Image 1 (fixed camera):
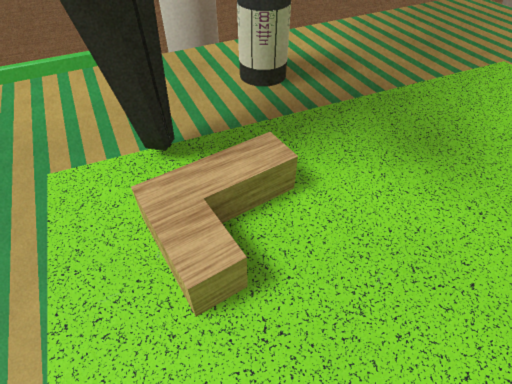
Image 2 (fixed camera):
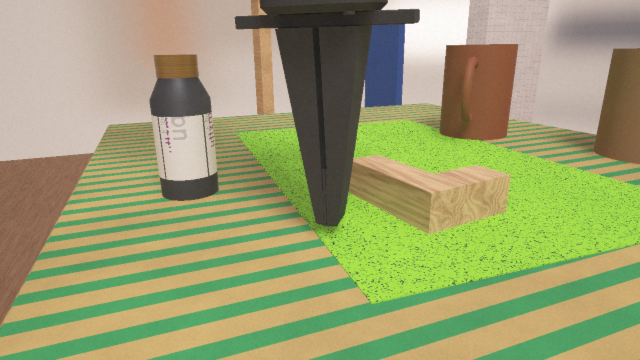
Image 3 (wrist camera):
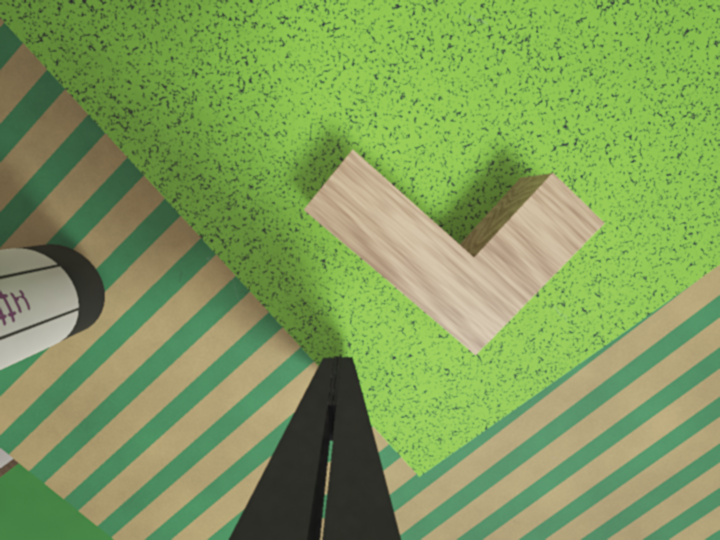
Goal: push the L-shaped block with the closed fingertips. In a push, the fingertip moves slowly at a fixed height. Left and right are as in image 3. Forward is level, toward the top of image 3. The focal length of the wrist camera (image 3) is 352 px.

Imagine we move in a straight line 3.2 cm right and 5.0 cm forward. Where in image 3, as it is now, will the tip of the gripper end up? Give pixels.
(416, 255)

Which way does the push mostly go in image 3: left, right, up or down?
up

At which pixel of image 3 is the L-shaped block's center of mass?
(447, 248)

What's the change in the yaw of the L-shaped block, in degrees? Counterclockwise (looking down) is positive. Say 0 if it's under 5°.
-8

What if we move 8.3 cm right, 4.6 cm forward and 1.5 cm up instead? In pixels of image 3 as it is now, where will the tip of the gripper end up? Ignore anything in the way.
(559, 272)

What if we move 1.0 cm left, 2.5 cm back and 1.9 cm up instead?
(310, 452)
